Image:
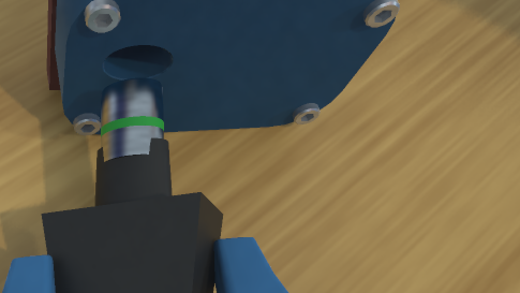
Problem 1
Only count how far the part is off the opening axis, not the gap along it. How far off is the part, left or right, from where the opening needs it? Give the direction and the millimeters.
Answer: 2.1 mm left
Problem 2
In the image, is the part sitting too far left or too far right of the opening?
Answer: Left
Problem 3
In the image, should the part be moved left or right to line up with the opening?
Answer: Right
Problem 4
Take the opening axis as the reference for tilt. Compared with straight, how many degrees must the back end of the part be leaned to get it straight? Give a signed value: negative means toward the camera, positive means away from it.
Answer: -9°
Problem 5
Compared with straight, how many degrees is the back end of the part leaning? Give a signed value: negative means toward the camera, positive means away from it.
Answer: +9°
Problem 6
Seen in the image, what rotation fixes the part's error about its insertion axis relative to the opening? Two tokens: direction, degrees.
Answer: clockwise 33
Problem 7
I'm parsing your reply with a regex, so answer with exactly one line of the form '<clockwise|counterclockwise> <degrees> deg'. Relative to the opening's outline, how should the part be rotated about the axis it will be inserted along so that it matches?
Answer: clockwise 33 deg
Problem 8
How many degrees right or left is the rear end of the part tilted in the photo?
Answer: 10° left.
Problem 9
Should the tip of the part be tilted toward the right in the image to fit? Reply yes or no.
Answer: no
